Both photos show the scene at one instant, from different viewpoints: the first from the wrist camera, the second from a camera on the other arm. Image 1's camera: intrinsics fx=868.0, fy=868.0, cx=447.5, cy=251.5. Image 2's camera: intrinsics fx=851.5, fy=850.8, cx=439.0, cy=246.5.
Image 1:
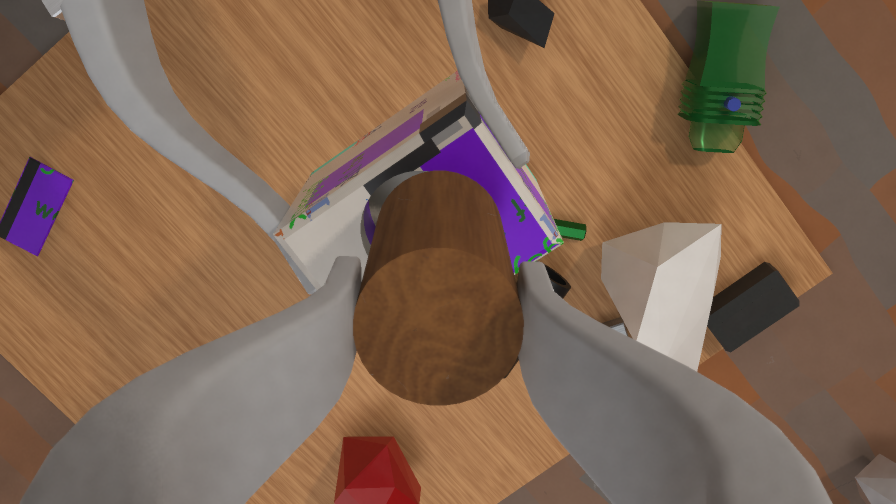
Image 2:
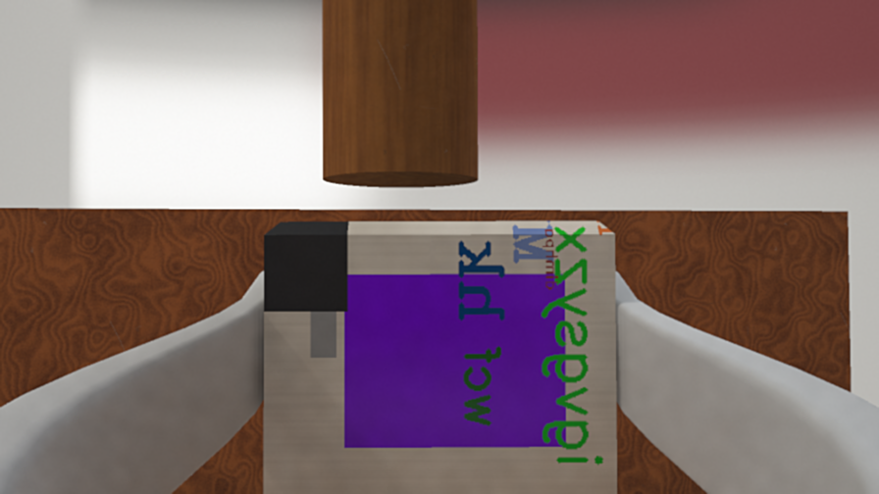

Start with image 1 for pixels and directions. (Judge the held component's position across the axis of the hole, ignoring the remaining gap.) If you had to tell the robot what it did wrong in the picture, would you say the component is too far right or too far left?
I'd say it's too far right.

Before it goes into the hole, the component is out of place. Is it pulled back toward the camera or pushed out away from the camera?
Pulled back
